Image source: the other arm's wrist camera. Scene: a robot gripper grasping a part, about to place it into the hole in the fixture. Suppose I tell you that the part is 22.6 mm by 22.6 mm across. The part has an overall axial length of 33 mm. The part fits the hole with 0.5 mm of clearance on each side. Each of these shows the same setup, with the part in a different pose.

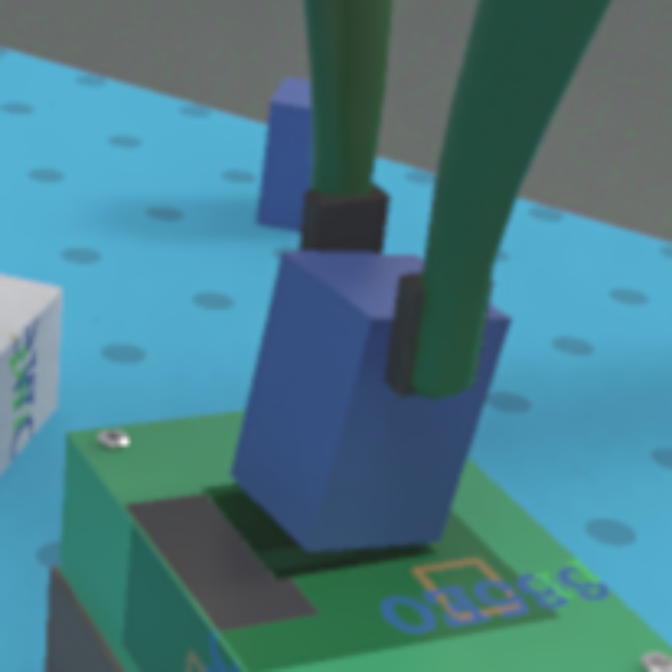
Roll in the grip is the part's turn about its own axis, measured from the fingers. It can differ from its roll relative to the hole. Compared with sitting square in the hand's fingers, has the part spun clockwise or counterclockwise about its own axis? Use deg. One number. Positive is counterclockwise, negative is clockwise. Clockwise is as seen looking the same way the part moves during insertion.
+6

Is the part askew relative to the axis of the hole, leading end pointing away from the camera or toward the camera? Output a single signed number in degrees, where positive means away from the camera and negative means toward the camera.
-5

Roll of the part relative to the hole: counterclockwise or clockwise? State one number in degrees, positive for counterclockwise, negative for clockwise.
+4

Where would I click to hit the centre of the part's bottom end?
[333, 508]

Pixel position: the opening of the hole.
[316, 520]

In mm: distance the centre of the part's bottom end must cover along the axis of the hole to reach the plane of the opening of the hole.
1.8 mm

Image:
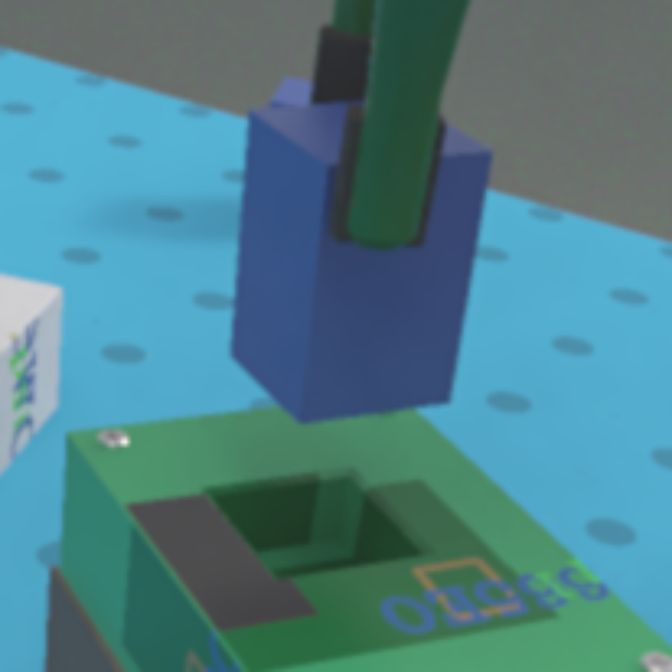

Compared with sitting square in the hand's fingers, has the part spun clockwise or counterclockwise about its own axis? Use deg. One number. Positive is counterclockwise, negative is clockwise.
+20

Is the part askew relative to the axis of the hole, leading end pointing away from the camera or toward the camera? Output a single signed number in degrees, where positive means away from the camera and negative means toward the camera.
-1

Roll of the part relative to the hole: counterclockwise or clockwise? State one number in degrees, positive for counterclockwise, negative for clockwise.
-1

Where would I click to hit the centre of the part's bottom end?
[337, 379]

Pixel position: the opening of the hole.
[316, 520]

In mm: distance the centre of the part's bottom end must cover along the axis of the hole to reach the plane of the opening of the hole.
20.8 mm

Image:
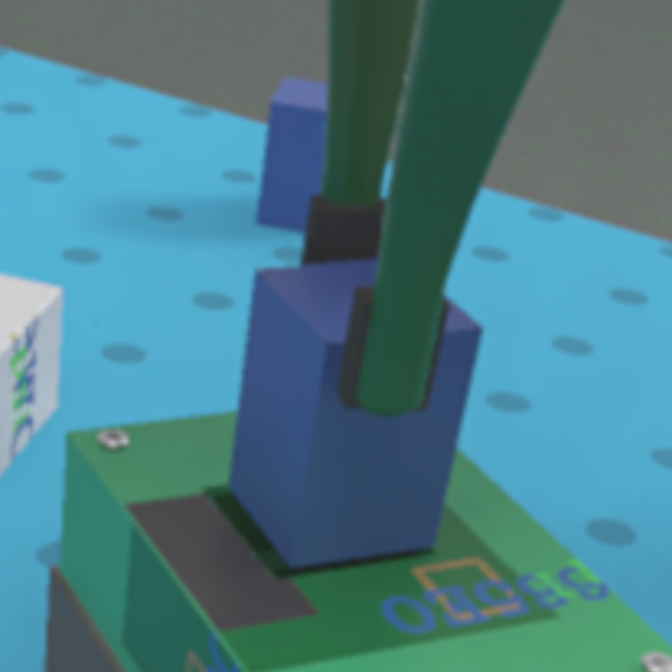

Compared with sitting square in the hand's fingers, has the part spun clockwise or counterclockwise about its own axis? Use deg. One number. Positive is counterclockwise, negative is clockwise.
+15

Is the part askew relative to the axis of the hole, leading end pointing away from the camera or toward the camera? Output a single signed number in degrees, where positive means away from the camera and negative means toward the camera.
0

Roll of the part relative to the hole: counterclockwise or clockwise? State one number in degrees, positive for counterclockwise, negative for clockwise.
-2

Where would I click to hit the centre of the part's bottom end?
[329, 515]

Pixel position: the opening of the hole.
[316, 520]

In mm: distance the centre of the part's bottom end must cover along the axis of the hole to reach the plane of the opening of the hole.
0.3 mm

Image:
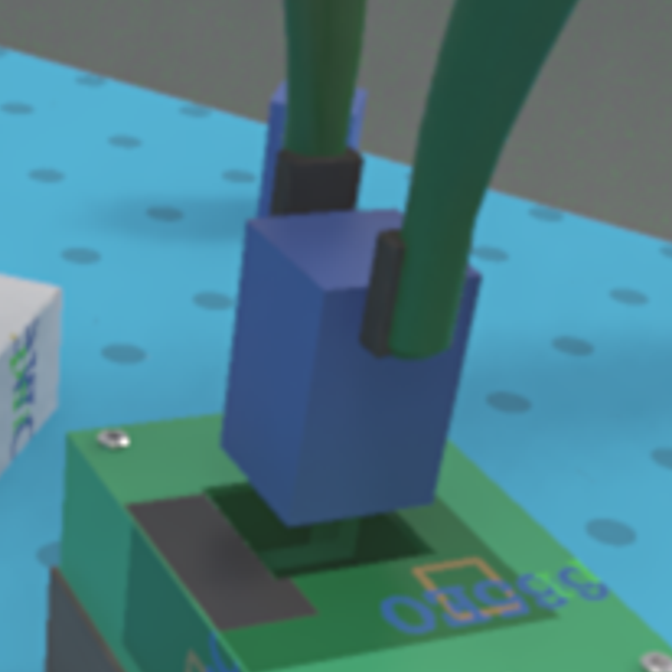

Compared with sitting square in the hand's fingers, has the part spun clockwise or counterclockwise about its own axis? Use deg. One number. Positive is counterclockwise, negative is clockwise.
0

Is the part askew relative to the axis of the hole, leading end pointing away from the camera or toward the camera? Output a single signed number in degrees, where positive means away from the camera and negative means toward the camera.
0

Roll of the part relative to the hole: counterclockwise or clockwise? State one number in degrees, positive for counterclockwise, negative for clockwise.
0

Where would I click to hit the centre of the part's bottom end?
[324, 474]

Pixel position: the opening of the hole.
[316, 520]

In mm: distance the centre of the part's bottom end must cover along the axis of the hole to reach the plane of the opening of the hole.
7.4 mm

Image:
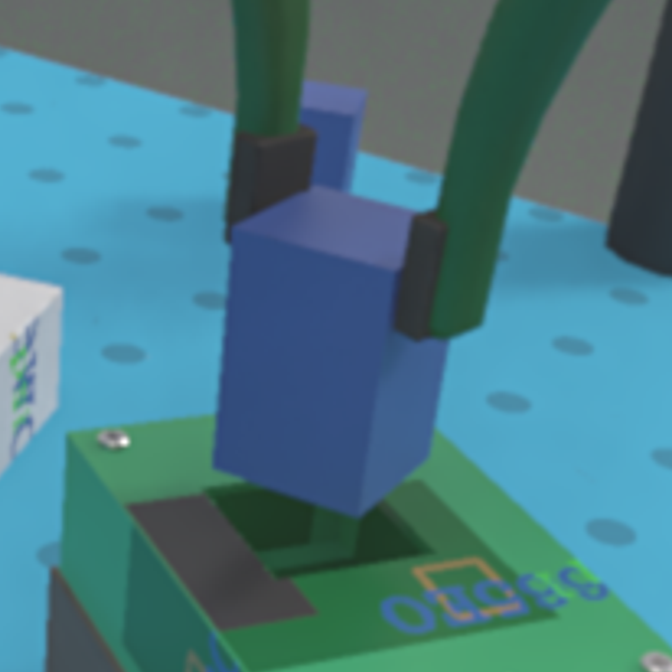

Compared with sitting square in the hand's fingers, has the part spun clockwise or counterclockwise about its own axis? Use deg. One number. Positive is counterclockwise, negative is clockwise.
+17

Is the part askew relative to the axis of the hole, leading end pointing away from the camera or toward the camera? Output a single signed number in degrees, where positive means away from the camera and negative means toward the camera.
-2

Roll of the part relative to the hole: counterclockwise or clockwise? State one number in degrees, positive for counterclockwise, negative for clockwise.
+35

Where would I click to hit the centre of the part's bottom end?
[321, 463]

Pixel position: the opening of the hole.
[316, 520]

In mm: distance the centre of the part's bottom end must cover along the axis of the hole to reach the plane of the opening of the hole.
10.2 mm

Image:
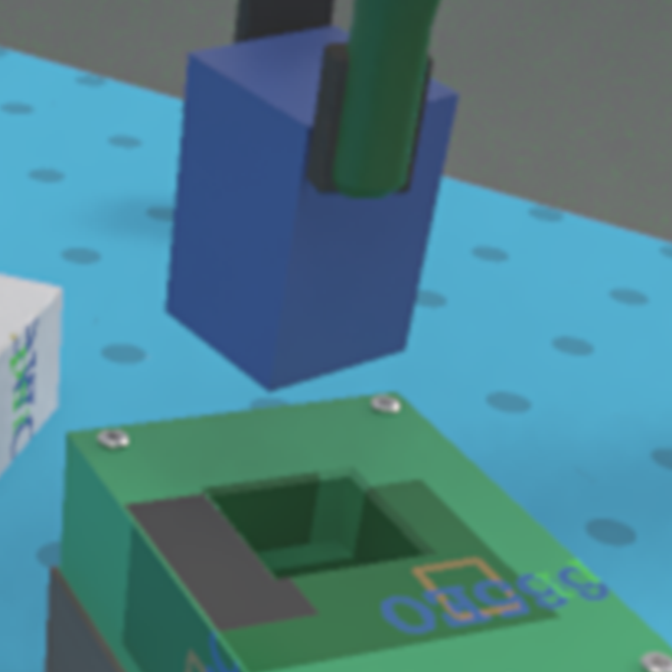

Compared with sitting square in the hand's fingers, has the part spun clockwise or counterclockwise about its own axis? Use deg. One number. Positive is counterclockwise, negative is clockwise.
+22

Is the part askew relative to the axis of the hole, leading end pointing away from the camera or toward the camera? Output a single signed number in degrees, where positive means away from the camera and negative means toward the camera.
+4

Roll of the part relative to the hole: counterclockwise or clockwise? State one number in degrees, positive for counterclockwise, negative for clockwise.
+13

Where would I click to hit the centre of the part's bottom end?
[284, 331]

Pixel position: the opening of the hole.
[316, 520]

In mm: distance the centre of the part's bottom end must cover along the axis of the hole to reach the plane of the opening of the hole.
29.7 mm
